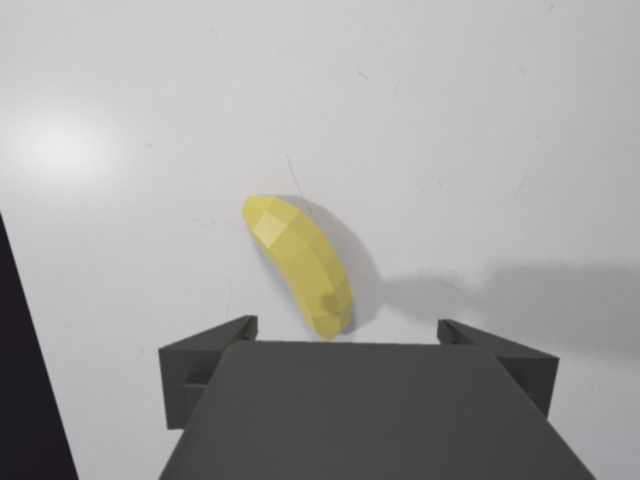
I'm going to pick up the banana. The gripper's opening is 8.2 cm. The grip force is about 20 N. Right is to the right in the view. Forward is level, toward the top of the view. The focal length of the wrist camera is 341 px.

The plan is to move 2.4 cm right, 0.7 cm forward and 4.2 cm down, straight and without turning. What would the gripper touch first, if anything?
The banana

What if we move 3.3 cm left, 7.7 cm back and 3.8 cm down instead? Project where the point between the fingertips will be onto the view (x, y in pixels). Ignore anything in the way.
[288, 407]

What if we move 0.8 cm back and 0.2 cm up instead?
[347, 343]
